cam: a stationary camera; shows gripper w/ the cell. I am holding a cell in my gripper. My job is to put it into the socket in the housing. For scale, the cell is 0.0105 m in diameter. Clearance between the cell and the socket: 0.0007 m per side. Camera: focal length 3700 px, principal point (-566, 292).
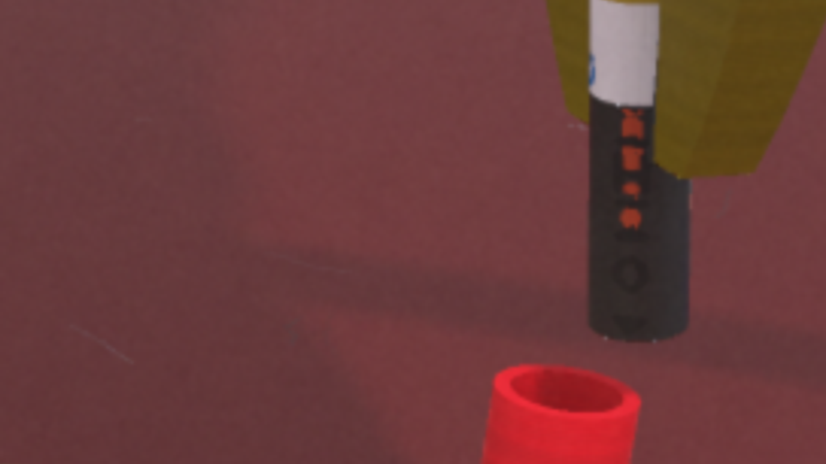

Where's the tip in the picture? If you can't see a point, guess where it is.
(637, 325)

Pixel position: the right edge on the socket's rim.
(623, 400)

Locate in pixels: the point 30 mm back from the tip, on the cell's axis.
(642, 63)

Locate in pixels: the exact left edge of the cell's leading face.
(589, 323)

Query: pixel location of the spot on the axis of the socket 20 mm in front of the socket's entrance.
(594, 218)

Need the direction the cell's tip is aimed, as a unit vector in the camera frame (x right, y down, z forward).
[0.11, 0.92, 0.38]

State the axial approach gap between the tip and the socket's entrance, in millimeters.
7.6 mm

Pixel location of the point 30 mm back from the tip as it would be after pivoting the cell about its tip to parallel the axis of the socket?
(682, 60)

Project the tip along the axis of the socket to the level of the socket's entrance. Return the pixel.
(626, 390)

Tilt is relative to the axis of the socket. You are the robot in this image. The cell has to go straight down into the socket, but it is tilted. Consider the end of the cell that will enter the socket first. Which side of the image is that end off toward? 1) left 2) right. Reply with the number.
2

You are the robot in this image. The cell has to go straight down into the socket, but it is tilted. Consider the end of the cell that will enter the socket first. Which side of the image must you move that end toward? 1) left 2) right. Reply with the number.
1

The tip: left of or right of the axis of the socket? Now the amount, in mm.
right, 6.1 mm

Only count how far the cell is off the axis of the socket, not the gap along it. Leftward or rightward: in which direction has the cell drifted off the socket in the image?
Rightward

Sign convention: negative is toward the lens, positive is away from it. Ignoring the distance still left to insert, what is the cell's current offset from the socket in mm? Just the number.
3.3

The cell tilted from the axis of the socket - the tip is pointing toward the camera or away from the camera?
away

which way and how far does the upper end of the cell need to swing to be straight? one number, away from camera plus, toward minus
+4.1°

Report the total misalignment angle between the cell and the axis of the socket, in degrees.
8.6 degrees
